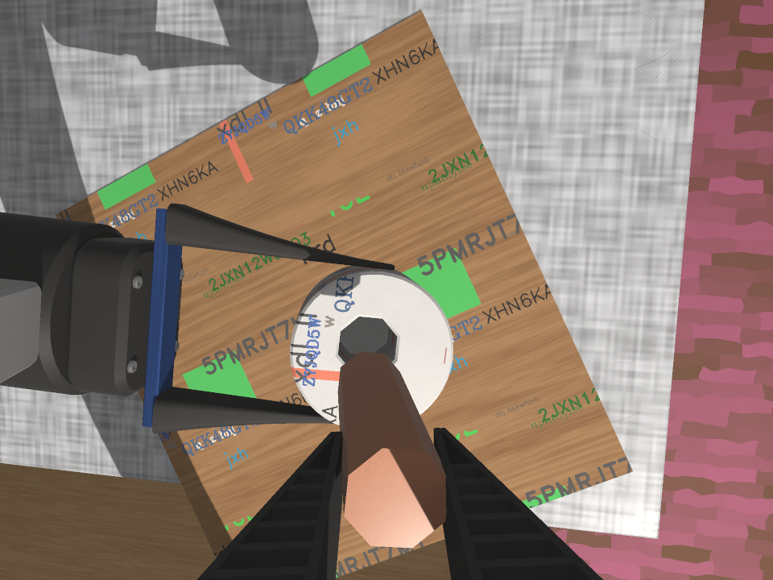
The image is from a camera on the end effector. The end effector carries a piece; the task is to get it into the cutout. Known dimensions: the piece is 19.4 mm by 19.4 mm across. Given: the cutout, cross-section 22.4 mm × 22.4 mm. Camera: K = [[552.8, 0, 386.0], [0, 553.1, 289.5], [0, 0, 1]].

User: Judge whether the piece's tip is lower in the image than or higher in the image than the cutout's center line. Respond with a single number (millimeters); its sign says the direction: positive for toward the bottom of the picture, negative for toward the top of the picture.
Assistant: 3
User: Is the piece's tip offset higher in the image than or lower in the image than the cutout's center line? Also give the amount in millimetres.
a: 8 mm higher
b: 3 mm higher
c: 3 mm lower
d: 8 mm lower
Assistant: c
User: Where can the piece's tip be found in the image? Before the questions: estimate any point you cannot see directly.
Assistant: (369,381)
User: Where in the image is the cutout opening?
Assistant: (367,346)
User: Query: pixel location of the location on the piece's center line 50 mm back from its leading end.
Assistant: (384,444)
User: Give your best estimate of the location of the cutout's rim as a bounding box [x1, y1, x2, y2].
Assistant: [338, 317, 397, 374]
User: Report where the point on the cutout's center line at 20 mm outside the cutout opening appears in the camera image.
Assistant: (371,359)
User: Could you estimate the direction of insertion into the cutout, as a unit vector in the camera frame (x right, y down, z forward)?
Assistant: [-0.10, -0.13, 0.99]
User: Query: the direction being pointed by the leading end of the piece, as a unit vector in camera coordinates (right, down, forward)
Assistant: [-0.10, -0.13, 0.99]
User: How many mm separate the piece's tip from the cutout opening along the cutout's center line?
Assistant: Unclear from nearly end-on: roughly 26 to 48 mm. A look from the side would help.
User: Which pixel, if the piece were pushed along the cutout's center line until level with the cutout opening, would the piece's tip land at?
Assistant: (362,353)
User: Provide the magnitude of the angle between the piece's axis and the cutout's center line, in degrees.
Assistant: 0°
